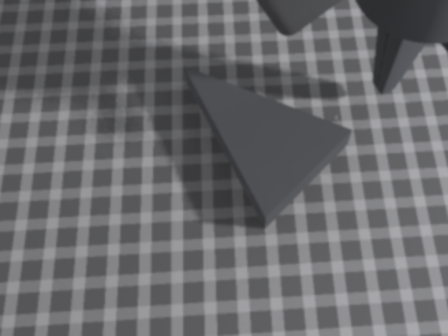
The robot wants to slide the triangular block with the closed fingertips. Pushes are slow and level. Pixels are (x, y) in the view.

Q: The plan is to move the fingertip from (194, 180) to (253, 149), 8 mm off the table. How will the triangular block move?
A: It slides along with almost no turn.
